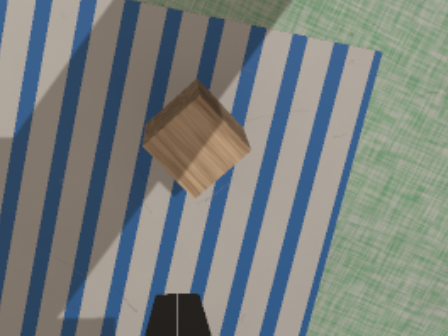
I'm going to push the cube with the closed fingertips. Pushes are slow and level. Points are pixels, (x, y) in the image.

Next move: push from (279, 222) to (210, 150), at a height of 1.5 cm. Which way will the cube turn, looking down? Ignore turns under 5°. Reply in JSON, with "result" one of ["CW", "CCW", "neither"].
{"result": "neither"}
